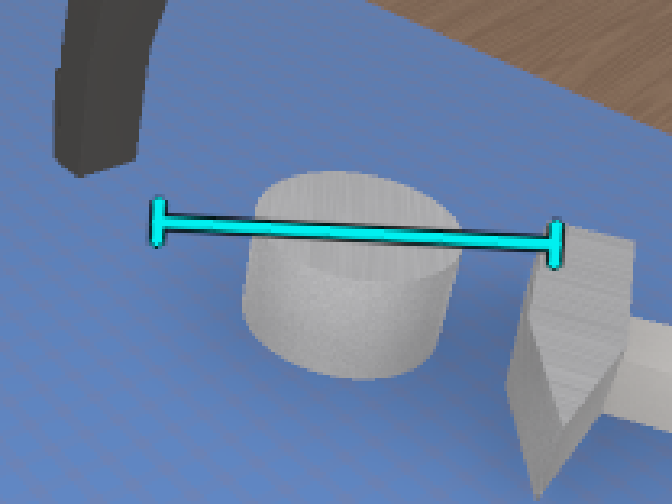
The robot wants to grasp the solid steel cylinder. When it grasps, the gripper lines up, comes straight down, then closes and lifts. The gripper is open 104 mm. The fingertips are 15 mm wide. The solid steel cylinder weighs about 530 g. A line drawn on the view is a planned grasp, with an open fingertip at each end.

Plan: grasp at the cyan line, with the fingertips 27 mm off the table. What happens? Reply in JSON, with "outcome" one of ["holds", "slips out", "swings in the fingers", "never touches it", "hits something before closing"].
{"outcome": "holds"}
